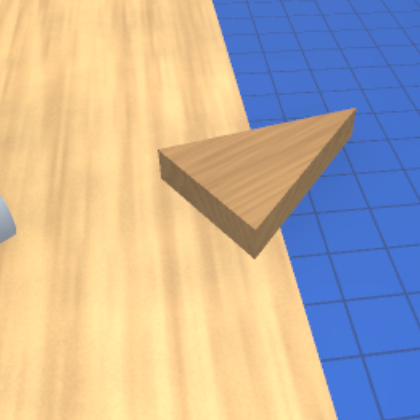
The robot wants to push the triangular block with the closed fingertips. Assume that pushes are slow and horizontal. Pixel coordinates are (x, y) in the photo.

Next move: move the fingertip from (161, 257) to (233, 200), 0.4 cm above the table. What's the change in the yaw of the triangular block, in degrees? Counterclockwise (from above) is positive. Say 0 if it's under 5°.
0
